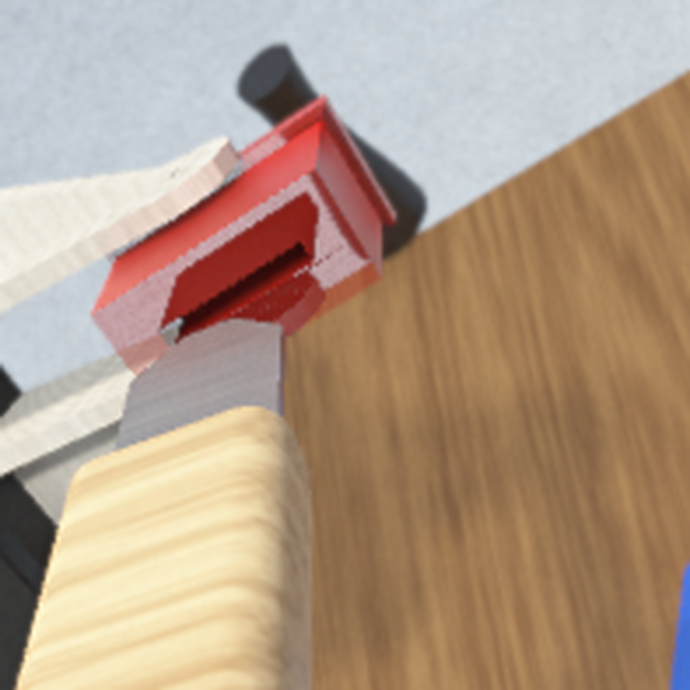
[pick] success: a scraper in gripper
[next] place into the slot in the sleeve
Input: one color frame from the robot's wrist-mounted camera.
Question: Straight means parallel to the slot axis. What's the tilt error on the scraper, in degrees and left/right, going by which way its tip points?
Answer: 2.7° left
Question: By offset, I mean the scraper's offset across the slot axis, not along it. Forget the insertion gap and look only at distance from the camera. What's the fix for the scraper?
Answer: Move it toward the camera.
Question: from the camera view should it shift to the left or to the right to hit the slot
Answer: to the right
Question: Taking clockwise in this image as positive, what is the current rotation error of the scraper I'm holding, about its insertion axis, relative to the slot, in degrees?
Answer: +11.1°
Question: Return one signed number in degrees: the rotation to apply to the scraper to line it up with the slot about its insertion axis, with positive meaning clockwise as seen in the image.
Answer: -11.1
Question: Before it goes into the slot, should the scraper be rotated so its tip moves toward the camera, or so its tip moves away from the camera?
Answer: It should be rotated so its tip moves away from the camera.
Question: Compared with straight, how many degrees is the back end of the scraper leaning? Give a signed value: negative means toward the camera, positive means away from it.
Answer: +2.4°
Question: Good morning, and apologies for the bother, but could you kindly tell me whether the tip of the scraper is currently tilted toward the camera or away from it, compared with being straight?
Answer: Toward
